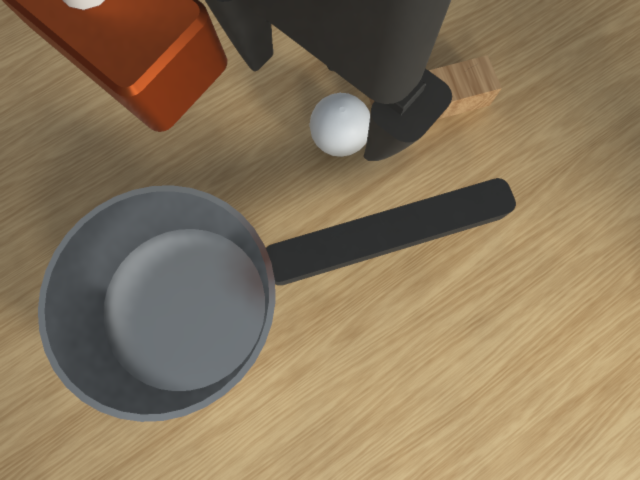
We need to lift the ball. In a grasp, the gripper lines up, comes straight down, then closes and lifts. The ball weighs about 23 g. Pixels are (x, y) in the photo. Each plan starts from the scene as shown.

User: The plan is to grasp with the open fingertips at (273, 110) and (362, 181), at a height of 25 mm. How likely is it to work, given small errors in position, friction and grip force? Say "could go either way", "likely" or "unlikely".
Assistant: unlikely

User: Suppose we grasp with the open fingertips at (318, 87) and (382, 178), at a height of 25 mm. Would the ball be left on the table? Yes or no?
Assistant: No

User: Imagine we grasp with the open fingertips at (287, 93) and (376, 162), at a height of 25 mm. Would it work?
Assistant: Yes

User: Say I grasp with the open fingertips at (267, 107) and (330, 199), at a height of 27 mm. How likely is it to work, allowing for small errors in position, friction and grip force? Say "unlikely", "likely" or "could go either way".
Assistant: unlikely

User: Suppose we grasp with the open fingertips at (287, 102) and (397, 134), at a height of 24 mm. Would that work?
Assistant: Yes.

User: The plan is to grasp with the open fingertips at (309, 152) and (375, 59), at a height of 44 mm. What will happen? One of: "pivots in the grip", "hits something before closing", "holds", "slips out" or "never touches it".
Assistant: never touches it
